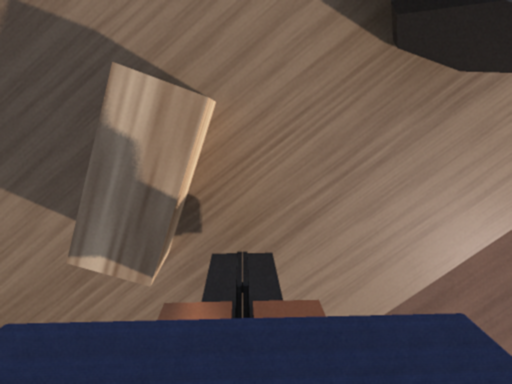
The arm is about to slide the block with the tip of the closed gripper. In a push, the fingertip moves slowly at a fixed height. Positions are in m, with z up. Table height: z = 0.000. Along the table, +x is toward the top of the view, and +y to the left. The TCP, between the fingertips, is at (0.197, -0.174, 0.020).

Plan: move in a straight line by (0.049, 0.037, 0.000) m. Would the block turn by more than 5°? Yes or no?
Yes

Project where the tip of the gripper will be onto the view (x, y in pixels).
(146, 157)

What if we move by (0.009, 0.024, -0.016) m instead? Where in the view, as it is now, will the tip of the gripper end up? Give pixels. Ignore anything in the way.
(191, 235)

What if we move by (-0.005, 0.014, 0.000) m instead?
(209, 281)

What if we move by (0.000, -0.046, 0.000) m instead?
(347, 266)

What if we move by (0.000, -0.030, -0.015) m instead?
(303, 252)
